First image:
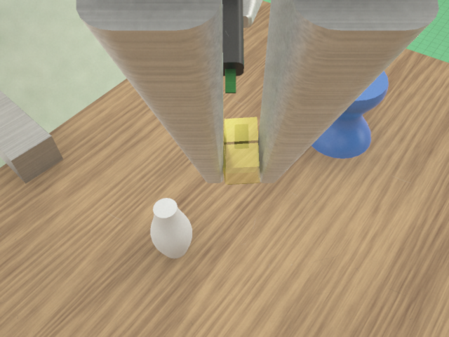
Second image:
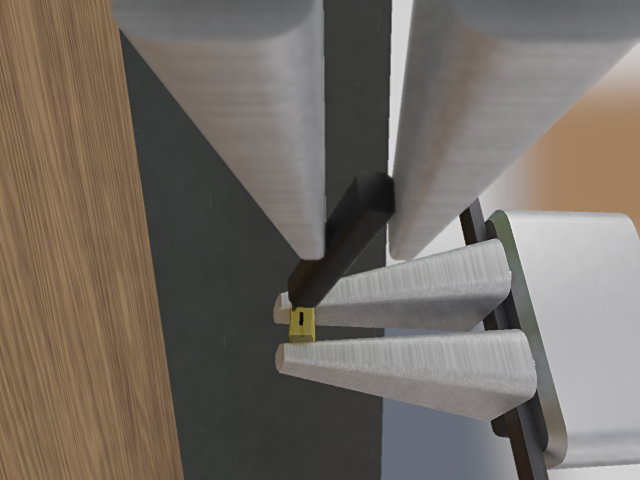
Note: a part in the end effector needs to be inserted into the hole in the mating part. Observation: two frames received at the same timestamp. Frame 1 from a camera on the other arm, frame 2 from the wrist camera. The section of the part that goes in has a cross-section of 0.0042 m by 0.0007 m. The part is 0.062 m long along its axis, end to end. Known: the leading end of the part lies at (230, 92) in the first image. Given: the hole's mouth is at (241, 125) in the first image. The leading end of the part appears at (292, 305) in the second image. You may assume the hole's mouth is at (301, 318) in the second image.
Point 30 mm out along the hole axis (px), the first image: (241, 73)
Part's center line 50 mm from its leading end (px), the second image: (356, 219)
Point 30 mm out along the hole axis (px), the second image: (296, 278)
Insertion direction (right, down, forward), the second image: [0.01, 0.51, 0.86]
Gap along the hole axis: 20 mm
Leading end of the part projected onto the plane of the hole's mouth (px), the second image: (296, 330)
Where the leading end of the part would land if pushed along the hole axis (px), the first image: (229, 129)

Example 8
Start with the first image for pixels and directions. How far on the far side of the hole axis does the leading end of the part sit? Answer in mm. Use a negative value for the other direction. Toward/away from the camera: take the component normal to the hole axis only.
+2

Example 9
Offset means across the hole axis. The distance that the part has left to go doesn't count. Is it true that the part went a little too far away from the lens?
Yes

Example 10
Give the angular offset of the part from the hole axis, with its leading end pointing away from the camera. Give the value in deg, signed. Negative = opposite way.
+20

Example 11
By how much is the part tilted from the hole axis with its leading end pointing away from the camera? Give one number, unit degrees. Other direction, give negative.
+20

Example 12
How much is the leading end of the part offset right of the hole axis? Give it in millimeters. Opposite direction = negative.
-4

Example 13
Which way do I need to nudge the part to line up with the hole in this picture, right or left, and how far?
Right, 4 mm

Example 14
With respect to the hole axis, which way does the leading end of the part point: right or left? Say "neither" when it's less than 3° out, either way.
neither
